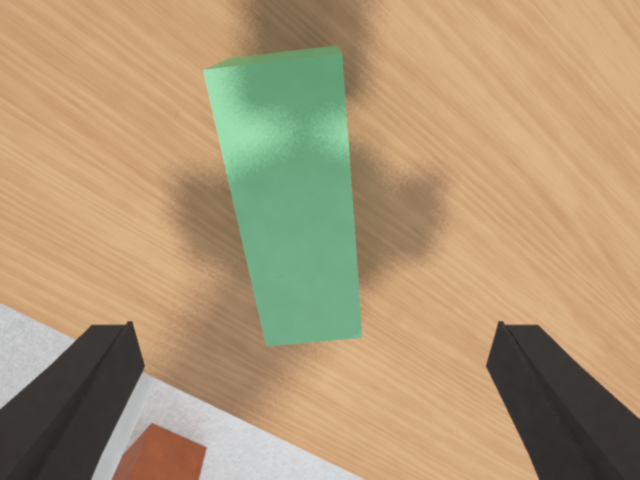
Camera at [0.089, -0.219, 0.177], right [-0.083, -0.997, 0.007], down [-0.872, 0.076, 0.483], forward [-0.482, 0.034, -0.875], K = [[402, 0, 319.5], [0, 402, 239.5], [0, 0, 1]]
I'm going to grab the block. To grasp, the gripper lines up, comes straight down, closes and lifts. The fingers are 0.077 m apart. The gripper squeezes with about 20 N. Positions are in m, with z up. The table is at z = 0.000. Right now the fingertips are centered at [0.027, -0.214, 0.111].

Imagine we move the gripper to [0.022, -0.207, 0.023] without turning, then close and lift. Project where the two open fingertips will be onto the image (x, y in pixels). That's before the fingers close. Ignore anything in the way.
[208, 204] and [393, 205]

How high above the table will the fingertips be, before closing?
0.023 m

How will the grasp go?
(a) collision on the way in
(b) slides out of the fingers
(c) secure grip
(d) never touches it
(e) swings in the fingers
c

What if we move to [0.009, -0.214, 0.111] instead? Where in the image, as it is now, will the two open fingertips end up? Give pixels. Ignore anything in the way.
[161, 398] and [482, 397]

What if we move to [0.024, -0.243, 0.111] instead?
[272, 345] and [621, 345]

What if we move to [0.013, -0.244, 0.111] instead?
[285, 379] and [615, 378]

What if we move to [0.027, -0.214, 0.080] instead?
[181, 267] and [450, 267]

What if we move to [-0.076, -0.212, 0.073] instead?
[242, 463] and [424, 463]

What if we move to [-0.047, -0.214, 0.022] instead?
[251, 328] and [406, 328]
